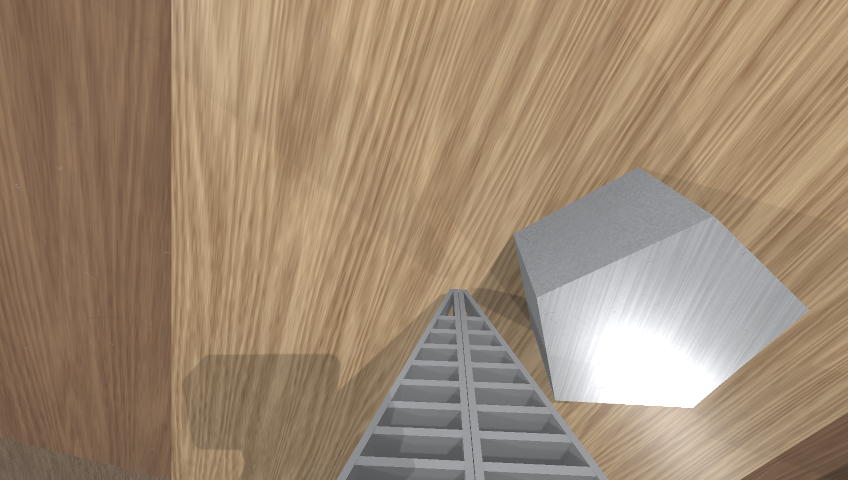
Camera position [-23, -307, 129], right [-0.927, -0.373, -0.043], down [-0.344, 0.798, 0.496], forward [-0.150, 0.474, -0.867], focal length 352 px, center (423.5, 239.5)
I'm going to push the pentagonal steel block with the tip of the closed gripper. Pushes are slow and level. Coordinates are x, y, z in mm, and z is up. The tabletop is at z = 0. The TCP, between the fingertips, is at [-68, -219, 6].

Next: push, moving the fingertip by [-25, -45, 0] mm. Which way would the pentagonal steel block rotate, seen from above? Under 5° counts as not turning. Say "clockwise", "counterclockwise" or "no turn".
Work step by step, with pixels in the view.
The push goes from [457, 295] to [563, 232].
In the view, it goes mostly right.
The center of mass is at [627, 295]. Projected to the push's height, it's at [611, 273].
The push's line passes above the center of mass.
Pushing right, above the center of mass, turns it clockwise.
Answer: clockwise
